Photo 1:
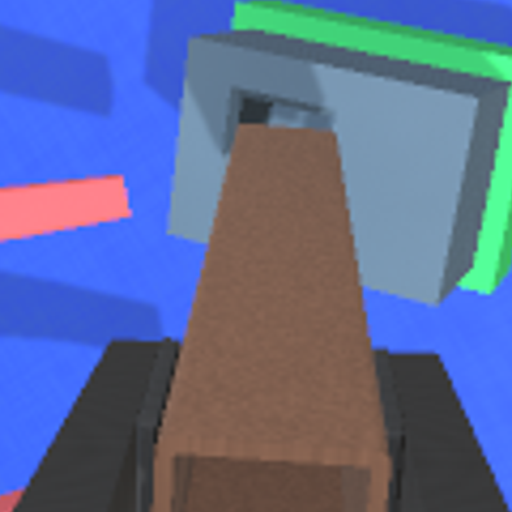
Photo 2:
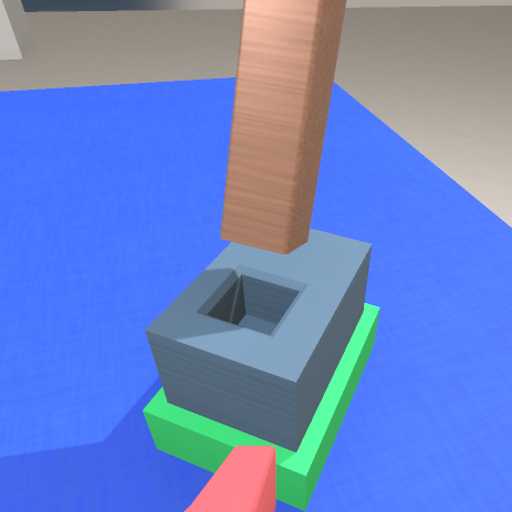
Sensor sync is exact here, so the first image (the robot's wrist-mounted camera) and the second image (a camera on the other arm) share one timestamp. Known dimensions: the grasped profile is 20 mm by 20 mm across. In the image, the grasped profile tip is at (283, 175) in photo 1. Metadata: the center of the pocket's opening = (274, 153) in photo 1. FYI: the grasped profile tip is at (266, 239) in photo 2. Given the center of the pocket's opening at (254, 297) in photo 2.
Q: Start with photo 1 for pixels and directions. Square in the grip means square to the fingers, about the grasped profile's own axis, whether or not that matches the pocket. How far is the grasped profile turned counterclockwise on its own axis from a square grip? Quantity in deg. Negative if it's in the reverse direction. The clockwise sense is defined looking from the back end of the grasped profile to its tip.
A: -2

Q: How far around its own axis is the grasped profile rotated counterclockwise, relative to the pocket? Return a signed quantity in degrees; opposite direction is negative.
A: 4

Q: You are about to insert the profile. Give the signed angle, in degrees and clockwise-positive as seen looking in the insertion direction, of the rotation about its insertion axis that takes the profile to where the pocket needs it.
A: +4°

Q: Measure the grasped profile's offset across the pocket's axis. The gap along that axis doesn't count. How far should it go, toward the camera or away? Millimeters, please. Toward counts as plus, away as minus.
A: -7.2 mm

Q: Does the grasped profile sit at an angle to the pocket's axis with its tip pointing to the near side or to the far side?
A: Far side

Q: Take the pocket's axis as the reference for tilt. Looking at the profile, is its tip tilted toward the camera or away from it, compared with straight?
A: away

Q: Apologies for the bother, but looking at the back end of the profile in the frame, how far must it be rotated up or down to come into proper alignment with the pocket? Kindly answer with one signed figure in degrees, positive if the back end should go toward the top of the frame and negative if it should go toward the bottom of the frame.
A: +12°

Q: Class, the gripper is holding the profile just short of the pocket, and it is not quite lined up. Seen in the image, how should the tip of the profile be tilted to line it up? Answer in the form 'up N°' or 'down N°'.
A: down 12°

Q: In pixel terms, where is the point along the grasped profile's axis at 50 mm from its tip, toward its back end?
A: (280, 250)

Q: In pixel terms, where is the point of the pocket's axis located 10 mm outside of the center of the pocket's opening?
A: (255, 161)

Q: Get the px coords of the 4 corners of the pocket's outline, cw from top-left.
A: (237, 97), (325, 117), (311, 210), (226, 188)

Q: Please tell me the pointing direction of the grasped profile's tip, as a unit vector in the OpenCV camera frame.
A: [-0.03, -0.32, 0.95]

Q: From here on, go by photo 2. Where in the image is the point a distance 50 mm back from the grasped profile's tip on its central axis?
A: (290, 51)

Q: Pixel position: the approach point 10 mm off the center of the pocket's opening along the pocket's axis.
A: (252, 271)

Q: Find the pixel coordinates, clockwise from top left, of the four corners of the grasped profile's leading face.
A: (218, 238), (249, 226), (308, 241), (286, 255)

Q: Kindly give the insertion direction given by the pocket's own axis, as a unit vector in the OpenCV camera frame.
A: [-0.05, 0.77, 0.64]

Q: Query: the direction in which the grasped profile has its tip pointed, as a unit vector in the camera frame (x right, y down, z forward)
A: [-0.17, 0.93, 0.31]

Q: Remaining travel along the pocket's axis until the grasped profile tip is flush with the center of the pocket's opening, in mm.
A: 15.5 mm

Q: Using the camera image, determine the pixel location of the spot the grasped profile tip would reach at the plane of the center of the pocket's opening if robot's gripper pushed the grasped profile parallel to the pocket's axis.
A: (268, 280)

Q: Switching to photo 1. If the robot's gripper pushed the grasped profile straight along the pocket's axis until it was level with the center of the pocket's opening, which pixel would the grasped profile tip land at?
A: (311, 163)

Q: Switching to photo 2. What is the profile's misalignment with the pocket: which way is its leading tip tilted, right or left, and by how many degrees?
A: Left, 11 degrees

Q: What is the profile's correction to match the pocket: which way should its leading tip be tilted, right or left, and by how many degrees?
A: Right, 11 degrees
